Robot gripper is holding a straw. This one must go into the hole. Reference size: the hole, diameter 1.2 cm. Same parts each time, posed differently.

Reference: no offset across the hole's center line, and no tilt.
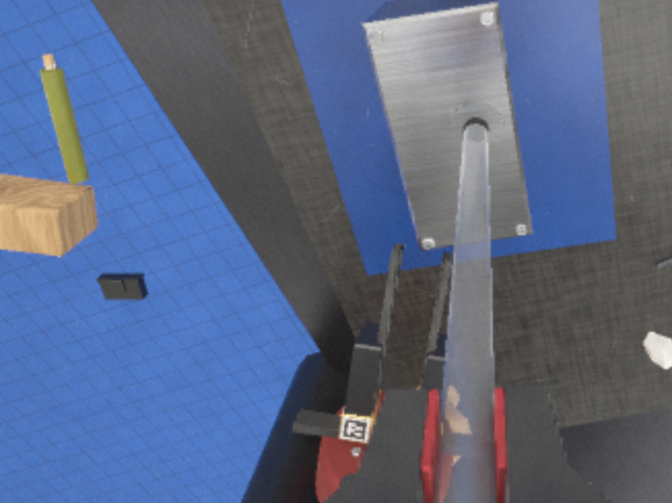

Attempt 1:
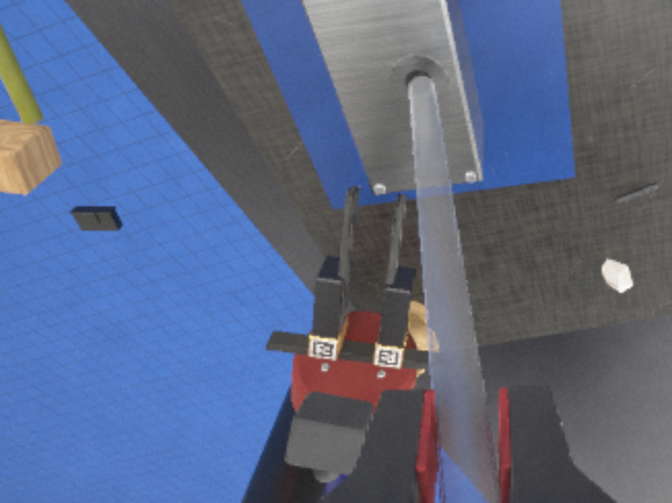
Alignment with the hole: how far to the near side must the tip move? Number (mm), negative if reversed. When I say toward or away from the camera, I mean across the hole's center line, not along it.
-4.8

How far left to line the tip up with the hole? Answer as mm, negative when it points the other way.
1.7
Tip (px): (421, 87)
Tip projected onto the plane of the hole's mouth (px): (424, 73)

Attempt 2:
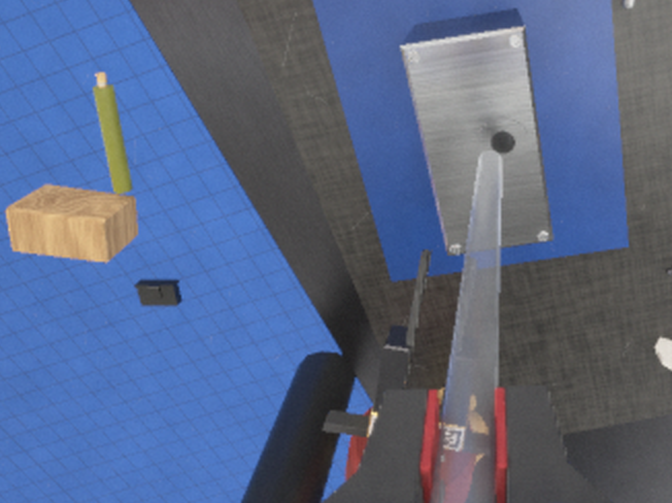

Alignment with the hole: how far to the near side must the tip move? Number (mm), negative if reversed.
-0.4

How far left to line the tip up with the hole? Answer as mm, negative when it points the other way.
-6.3

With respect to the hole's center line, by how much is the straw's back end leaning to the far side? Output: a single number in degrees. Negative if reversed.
-4.0
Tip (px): (490, 161)
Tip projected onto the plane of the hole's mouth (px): (489, 142)
